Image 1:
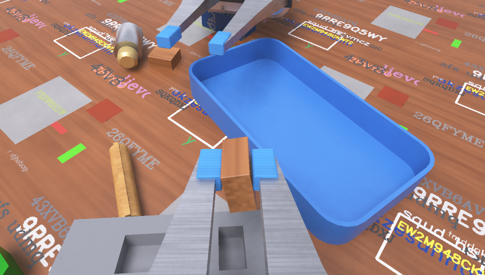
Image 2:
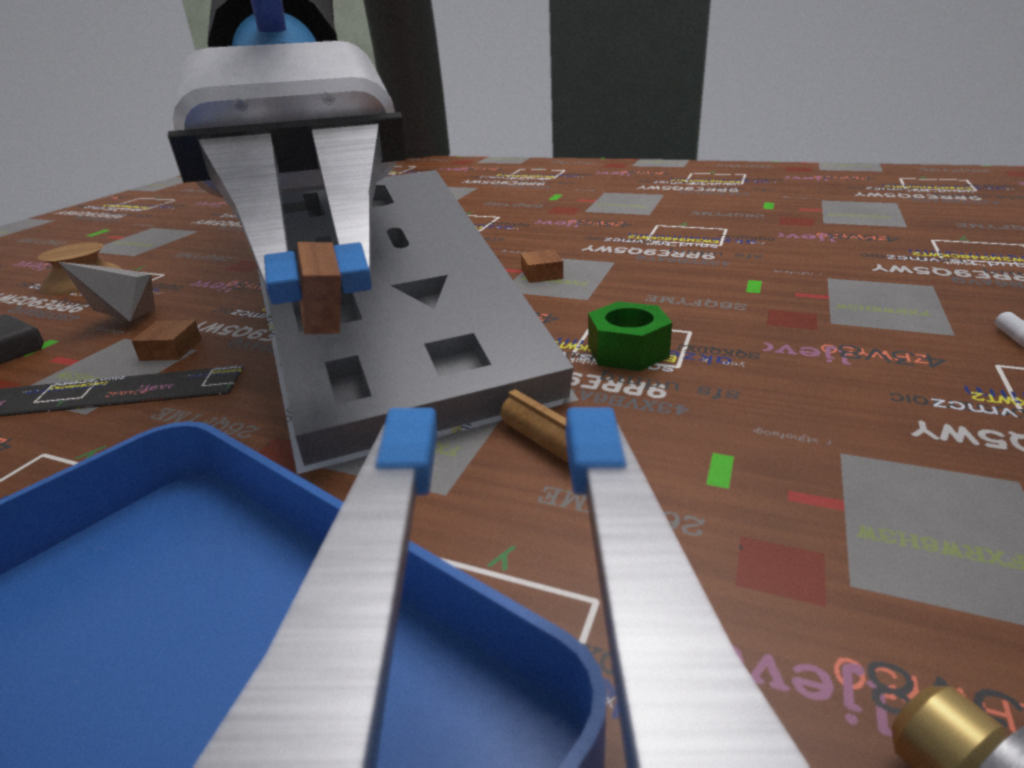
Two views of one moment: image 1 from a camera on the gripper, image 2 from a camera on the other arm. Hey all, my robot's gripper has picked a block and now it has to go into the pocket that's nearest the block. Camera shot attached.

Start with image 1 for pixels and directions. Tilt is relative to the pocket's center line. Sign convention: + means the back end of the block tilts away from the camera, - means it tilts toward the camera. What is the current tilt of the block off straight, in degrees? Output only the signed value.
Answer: -4
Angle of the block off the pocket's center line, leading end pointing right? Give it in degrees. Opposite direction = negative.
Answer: 9
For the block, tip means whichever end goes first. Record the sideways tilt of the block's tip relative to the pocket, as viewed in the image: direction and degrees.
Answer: Right, 9°
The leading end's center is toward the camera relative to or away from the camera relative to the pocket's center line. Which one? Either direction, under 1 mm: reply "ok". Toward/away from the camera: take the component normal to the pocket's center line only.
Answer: away
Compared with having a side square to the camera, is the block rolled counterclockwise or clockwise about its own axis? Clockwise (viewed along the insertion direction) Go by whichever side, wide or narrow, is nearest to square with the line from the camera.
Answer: clockwise
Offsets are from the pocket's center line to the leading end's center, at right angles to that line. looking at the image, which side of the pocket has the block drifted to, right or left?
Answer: right
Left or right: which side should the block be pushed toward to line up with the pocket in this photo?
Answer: left
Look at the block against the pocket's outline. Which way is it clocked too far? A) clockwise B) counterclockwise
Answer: A
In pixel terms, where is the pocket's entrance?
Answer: (231, 246)
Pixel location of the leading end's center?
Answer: (243, 190)
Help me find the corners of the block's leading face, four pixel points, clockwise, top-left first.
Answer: (231, 173), (254, 171), (256, 210), (230, 213)
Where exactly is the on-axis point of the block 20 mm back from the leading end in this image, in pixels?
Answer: (235, 156)
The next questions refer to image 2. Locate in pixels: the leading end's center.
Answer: (318, 315)
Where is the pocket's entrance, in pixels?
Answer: (347, 378)
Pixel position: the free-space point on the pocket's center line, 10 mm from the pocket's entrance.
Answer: (343, 357)
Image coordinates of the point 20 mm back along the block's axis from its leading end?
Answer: (318, 259)
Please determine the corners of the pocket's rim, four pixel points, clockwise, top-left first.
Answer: (324, 362), (358, 354), (372, 396), (336, 404)
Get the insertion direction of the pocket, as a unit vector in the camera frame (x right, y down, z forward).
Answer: [-0.03, 0.73, 0.68]
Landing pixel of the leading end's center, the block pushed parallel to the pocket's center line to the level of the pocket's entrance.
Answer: (334, 388)
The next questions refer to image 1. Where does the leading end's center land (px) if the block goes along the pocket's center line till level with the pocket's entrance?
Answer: (242, 239)
